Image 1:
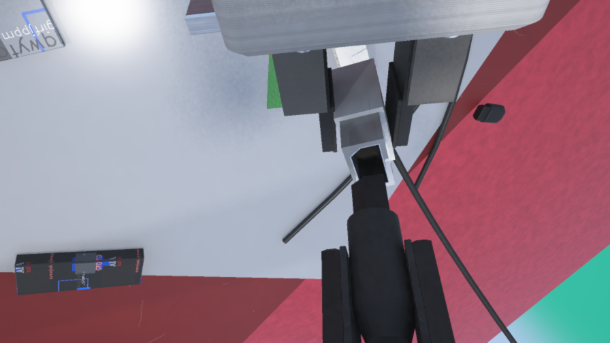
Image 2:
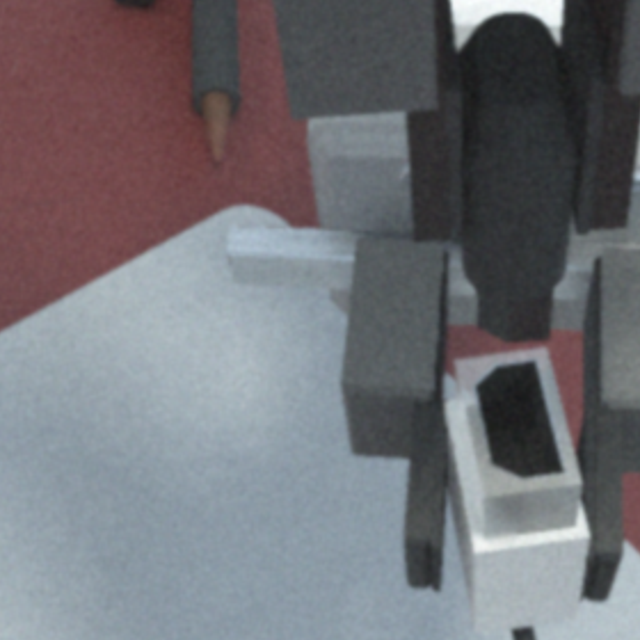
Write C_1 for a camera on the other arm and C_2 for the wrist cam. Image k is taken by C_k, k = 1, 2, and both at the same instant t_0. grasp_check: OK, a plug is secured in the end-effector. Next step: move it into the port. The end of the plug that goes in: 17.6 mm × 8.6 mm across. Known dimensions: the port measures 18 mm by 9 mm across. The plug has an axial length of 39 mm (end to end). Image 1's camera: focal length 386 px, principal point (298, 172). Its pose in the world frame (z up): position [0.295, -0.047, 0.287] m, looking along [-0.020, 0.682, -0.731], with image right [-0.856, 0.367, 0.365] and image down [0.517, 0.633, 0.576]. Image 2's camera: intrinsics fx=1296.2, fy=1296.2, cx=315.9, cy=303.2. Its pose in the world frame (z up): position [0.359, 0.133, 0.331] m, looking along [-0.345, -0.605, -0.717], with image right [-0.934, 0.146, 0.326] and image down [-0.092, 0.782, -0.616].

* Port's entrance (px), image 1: (369, 167)

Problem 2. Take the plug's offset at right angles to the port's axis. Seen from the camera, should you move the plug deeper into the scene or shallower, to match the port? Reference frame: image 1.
Deeper

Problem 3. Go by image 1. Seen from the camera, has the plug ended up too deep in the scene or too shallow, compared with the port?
Too shallow
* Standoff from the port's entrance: 18.4 mm

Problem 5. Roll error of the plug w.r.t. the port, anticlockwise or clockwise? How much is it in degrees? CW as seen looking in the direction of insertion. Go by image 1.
Clockwise, 6°
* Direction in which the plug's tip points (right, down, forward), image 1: [0.03, -0.74, 0.67]
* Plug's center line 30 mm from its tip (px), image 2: (513, 119)
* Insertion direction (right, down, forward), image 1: [0.03, -0.74, 0.67]
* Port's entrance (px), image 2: (516, 419)
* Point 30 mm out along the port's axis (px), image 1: (380, 250)
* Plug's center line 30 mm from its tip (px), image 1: (383, 305)

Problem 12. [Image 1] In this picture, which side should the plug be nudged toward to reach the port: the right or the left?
It should be nudged toward the right.

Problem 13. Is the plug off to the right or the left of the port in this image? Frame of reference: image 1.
The left
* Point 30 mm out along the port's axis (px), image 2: (522, 283)
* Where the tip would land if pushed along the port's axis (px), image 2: (504, 368)
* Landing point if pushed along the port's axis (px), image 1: (364, 149)
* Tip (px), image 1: (370, 196)
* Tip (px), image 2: (507, 287)
